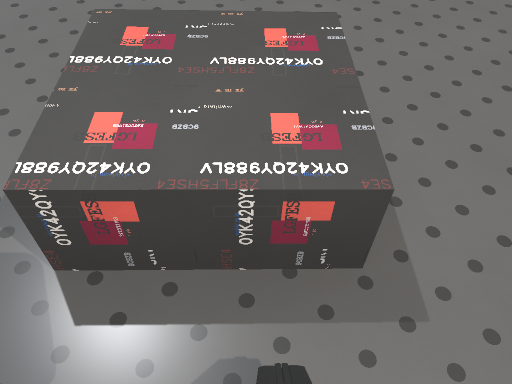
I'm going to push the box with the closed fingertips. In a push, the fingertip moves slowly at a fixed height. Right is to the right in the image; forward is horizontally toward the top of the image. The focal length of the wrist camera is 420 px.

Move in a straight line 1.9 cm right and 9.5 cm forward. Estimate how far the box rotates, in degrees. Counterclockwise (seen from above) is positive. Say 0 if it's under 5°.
33

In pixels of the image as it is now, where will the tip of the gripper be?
(316, 137)

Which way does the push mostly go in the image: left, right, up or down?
up

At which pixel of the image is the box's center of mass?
(213, 124)

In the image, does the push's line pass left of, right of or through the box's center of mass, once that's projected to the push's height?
Right of it
